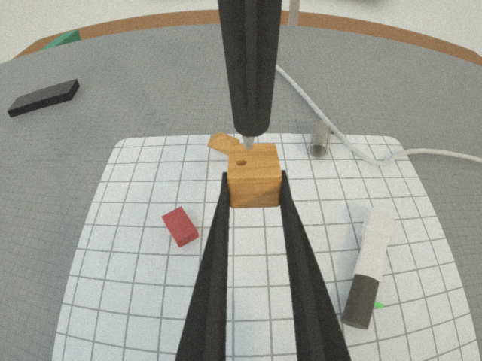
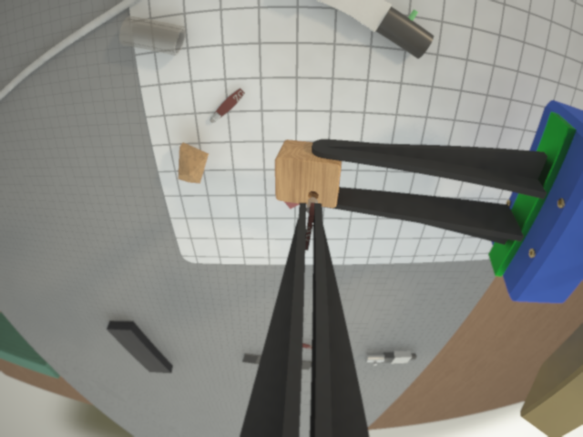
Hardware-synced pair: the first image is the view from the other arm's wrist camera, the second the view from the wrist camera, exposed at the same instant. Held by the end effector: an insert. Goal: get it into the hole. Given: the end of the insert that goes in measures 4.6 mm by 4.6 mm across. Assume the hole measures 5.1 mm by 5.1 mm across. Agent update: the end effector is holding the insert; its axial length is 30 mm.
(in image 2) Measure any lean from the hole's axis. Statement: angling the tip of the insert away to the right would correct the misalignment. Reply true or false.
true
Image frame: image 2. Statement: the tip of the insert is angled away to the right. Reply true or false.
false
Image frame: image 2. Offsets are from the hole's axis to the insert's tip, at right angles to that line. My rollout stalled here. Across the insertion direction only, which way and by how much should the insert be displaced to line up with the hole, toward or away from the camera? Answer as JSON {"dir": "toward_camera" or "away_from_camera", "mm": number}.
{"dir": "away_from_camera", "mm": 4}
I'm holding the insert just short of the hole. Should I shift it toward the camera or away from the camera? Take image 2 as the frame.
I should shift it away from the camera.
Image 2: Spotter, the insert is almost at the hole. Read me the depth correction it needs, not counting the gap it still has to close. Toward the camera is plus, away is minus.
-4 mm
